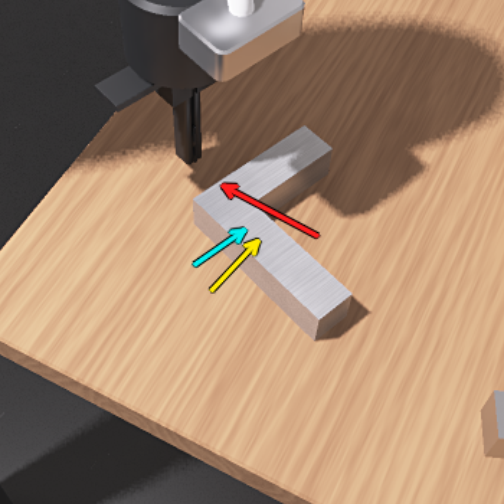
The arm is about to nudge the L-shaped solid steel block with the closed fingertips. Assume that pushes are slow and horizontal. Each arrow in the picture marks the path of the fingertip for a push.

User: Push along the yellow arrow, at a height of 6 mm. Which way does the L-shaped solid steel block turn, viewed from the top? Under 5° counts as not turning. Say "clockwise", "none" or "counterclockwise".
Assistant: none
